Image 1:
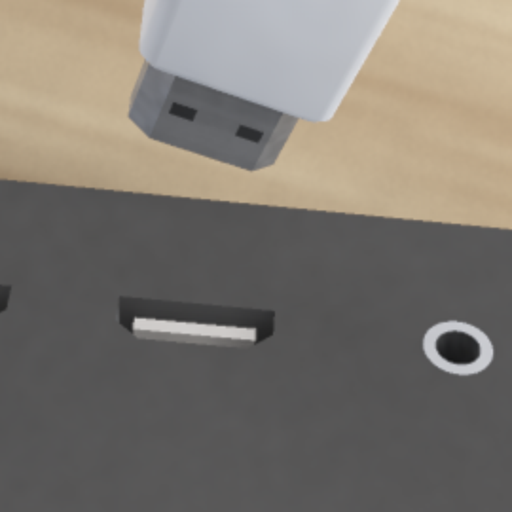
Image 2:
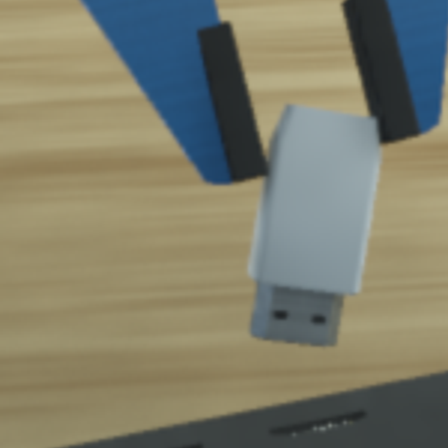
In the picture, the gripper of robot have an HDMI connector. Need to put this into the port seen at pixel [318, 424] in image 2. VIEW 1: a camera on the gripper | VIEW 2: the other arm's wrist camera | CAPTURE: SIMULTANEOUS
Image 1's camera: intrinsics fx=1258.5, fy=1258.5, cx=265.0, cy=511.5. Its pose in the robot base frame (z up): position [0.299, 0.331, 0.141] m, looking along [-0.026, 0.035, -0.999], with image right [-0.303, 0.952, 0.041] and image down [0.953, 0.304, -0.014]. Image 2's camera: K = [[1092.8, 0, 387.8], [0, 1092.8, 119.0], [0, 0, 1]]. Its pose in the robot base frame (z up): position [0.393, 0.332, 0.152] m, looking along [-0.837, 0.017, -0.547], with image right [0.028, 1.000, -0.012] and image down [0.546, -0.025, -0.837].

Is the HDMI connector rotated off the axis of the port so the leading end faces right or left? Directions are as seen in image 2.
left

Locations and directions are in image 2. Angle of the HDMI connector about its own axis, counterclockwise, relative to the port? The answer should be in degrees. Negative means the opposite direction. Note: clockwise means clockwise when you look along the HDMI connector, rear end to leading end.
2.0

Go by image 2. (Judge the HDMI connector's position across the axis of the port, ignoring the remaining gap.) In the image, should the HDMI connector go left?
No

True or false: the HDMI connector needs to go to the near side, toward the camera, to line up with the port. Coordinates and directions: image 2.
True

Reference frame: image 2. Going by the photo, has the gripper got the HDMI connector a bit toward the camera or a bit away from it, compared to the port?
A bit away from the camera, 12.7 mm.

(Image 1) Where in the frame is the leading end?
(201, 139)

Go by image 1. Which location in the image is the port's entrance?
(195, 323)

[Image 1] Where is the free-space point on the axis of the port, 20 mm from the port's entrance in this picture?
(204, 148)

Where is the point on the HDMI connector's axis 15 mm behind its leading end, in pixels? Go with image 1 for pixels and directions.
(263, 8)

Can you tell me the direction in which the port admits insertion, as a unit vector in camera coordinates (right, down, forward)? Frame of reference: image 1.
[-0.08, 0.56, 0.82]

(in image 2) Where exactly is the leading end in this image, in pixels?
(293, 340)

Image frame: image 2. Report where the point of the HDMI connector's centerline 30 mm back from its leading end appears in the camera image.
(323, 155)

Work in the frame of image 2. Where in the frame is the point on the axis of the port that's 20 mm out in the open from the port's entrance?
(299, 290)

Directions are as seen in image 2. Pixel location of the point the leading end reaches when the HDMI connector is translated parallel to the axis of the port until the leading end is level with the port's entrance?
(302, 405)

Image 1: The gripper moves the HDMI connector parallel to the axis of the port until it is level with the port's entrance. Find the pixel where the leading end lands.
(197, 225)
